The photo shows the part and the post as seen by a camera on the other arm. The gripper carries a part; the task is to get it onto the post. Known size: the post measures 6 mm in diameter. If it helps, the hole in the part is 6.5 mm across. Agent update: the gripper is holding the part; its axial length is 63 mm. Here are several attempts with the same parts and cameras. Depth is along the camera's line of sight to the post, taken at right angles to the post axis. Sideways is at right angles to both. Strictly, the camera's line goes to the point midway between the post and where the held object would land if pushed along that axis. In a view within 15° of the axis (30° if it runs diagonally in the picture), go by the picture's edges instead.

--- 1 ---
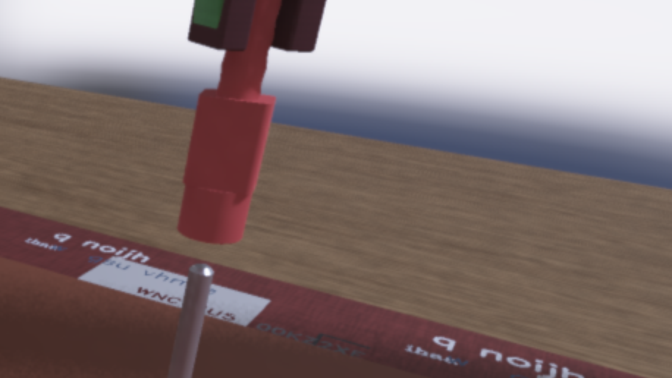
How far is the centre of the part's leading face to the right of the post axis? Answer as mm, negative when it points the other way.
0.0
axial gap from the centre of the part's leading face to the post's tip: 8.7 mm

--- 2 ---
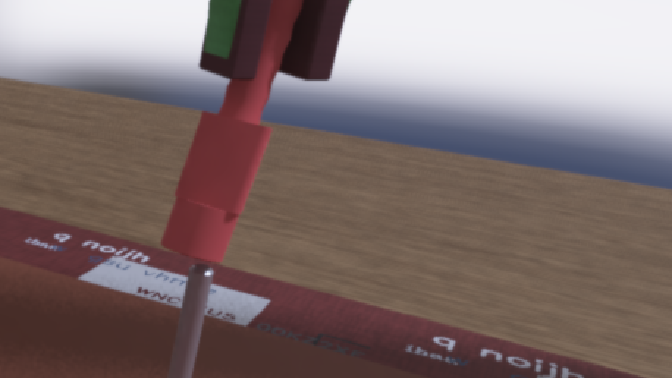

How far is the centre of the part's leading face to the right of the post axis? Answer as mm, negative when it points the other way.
-3.3
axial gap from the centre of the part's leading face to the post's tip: 3.1 mm

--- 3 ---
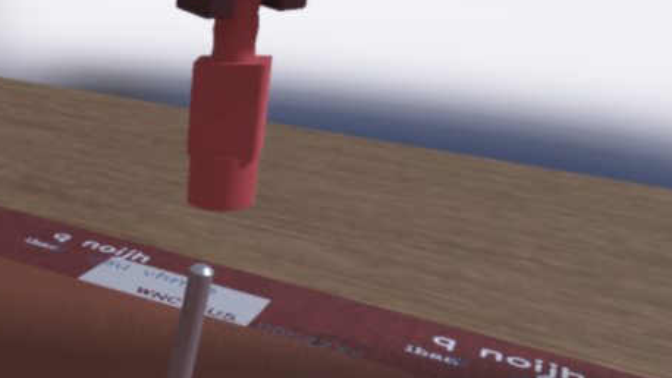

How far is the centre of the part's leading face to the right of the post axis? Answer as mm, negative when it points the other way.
+0.9
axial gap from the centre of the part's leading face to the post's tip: 16.7 mm

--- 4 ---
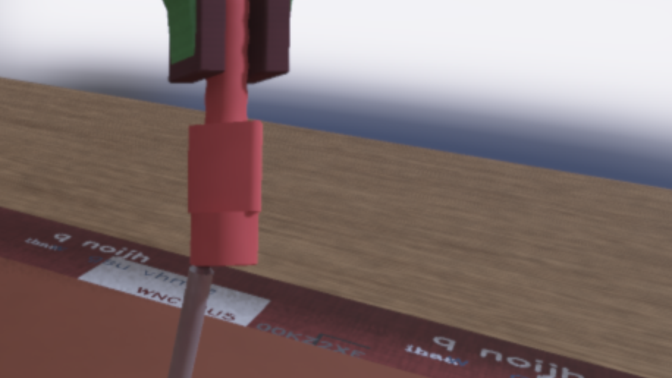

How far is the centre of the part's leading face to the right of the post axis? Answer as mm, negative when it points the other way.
+4.8
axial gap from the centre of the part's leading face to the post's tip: 2.7 mm

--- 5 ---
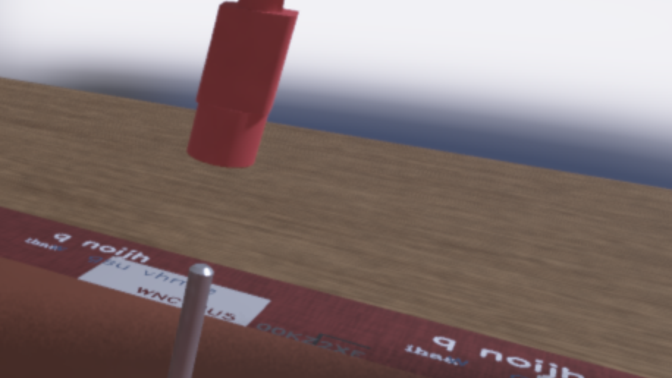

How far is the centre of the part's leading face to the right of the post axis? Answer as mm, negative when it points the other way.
-1.1
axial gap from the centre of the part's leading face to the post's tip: 27.7 mm

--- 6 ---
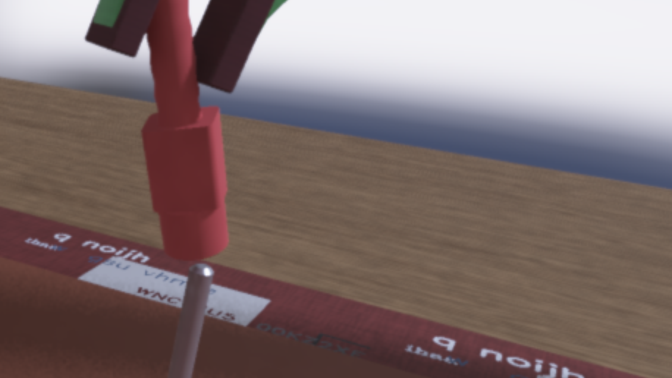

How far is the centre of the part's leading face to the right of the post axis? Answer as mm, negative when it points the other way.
-2.5
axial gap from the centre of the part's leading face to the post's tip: 4.9 mm

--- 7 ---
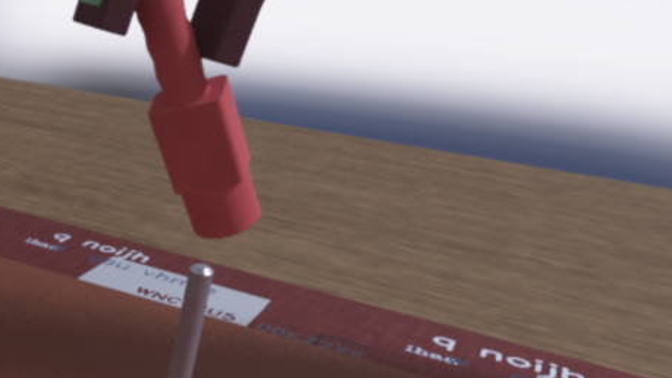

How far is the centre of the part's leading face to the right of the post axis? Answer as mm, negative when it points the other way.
+3.2
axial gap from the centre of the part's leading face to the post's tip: 14.2 mm

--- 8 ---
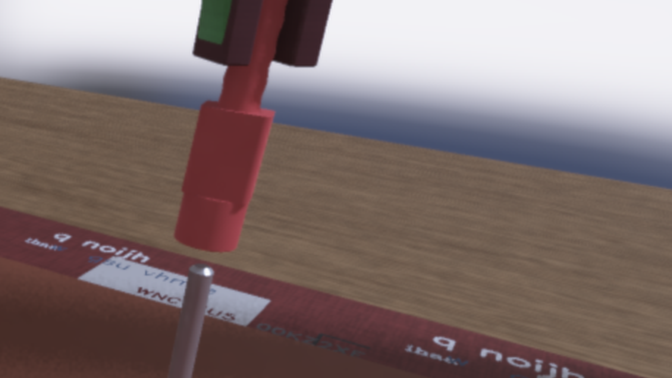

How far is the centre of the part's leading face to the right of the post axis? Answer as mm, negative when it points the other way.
-0.6
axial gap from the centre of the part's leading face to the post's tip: 5.0 mm
